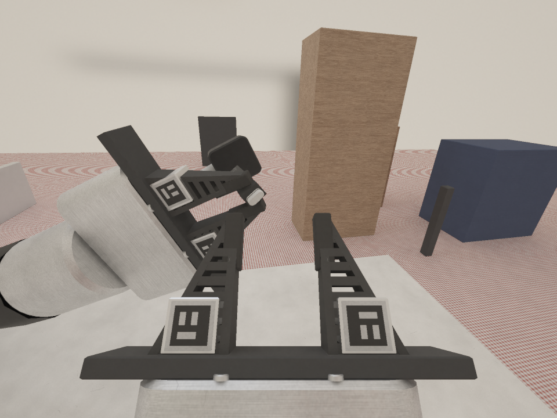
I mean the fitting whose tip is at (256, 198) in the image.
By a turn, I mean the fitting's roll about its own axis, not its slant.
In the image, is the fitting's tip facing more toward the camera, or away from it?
Toward
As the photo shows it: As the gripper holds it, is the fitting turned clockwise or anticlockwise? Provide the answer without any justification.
Anticlockwise
